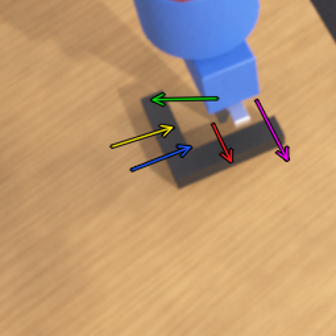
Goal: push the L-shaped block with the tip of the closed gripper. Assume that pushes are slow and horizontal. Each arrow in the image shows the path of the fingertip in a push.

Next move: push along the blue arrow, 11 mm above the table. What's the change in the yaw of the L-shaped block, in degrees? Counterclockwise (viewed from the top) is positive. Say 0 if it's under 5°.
0
